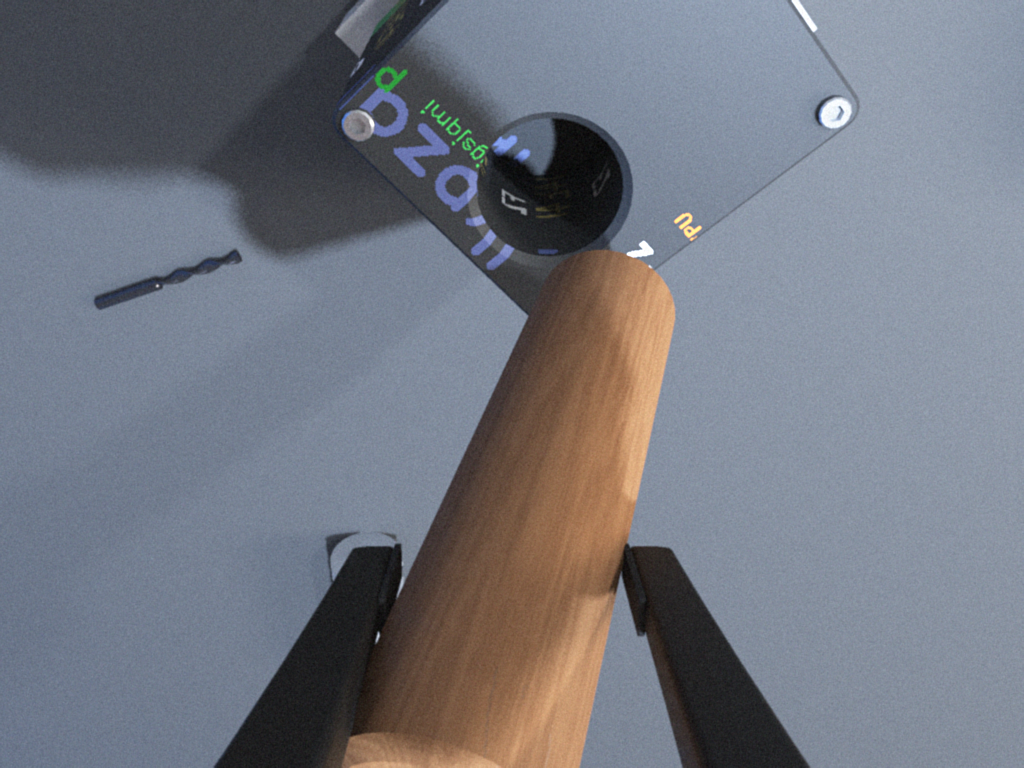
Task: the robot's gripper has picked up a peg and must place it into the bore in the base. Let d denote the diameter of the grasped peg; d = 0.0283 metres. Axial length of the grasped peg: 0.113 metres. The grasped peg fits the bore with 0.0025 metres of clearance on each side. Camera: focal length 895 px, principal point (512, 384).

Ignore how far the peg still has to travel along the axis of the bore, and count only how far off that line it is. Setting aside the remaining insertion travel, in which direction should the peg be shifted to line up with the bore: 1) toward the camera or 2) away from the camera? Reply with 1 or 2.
1

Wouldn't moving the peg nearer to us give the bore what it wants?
Yes

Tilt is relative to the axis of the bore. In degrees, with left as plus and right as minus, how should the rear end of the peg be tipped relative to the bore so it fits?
-15°

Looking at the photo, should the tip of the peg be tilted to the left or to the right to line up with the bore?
To the left.

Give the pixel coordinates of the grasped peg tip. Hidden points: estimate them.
(607, 306)

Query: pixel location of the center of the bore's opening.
(550, 194)

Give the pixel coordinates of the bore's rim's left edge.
(477, 205)

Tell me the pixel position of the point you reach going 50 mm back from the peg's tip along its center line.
(556, 460)

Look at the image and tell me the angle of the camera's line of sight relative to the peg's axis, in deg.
32 degrees

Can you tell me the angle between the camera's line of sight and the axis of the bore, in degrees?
23 degrees

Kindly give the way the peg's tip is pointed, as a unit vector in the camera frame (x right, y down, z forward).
[0.25, -0.57, 0.78]

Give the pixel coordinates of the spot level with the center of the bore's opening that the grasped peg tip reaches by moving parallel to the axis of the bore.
(597, 245)
